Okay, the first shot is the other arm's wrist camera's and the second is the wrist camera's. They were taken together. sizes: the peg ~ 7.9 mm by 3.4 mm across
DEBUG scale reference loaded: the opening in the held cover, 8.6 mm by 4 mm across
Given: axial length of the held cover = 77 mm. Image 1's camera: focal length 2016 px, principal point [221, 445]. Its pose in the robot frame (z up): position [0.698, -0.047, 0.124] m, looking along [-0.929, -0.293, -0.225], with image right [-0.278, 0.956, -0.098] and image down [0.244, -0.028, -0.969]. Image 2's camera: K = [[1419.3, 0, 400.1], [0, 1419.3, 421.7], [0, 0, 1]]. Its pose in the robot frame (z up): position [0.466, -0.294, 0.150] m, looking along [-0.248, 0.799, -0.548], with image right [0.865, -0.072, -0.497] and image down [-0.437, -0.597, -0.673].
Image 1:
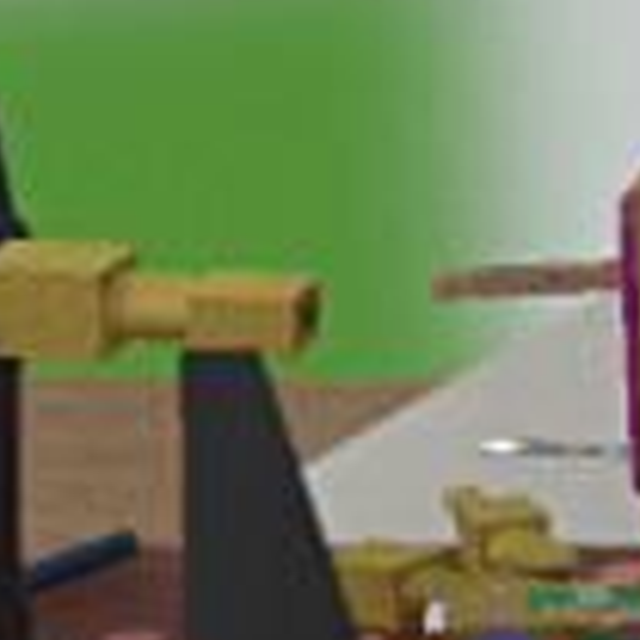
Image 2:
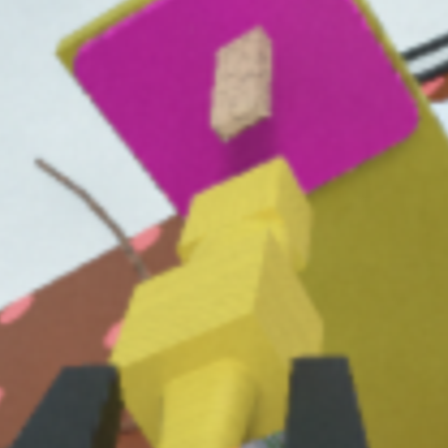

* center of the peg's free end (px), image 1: [437, 284]
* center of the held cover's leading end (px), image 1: [308, 317]
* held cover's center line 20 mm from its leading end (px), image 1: [179, 308]
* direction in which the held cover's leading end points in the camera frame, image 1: [0.95, 0.08, -0.29]
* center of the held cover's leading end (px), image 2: [253, 205]
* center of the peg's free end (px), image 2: [239, 122]
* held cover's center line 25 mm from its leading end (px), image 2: [234, 288]
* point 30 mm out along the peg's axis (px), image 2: [231, 224]
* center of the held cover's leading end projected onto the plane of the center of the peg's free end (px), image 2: [256, 141]
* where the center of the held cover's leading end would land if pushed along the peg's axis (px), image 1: [438, 311]
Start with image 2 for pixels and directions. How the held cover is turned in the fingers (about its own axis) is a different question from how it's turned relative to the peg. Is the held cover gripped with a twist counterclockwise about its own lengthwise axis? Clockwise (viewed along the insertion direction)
yes
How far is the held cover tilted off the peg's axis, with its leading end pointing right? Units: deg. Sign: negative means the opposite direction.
4
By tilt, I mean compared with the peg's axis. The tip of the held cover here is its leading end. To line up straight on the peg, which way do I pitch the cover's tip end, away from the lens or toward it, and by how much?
Toward the lens, 5°
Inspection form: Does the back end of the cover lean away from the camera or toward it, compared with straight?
The back end leans 5° toward the camera.
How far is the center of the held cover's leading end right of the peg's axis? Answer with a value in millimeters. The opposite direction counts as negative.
2.7
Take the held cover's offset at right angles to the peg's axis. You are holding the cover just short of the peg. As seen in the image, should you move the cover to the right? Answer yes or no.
No
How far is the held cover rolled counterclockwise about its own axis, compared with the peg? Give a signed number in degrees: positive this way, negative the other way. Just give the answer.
-5
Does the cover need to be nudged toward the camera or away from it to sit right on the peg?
Toward it
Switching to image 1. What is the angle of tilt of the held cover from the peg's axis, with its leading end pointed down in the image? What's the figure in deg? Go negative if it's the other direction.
6
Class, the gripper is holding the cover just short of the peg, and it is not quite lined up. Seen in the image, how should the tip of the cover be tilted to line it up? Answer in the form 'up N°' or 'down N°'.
up 6°
